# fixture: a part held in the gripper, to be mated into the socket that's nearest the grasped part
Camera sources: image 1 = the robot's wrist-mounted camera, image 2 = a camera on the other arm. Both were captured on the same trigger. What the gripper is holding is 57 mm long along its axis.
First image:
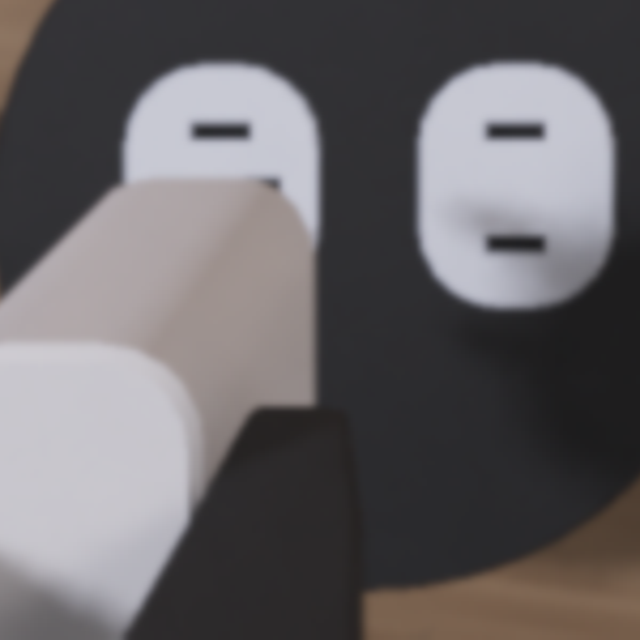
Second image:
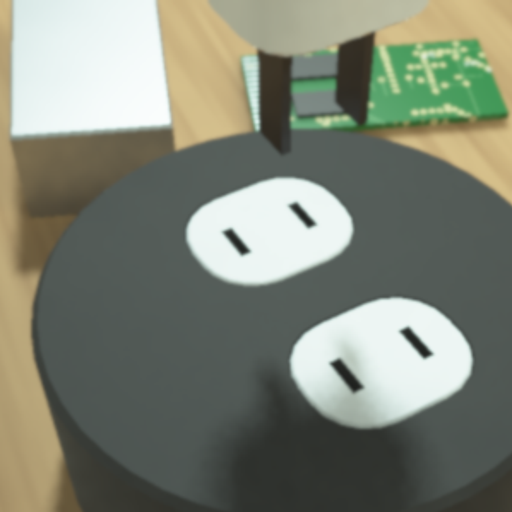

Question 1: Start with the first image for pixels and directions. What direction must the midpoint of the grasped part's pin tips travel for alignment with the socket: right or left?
left

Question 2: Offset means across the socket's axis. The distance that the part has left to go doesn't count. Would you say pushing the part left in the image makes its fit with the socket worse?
No

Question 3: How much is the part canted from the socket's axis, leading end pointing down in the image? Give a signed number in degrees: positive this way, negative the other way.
0

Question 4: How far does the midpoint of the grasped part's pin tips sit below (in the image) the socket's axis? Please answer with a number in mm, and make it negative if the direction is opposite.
-1.7

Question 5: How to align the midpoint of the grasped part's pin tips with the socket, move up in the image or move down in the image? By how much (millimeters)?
1.7 mm down
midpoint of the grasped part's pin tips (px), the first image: (251, 248)
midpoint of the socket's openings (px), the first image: (221, 187)
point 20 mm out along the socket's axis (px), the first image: (170, 250)
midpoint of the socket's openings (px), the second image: (269, 228)
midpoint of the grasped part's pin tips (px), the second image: (313, 128)
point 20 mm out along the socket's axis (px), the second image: (269, 123)
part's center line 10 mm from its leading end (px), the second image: (315, 63)
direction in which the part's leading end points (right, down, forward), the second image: [-0.02, 0.54, 0.84]
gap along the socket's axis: 24.2 mm
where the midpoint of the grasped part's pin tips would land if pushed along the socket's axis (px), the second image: (307, 258)
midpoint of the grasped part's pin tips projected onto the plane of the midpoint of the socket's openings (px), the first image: (303, 172)
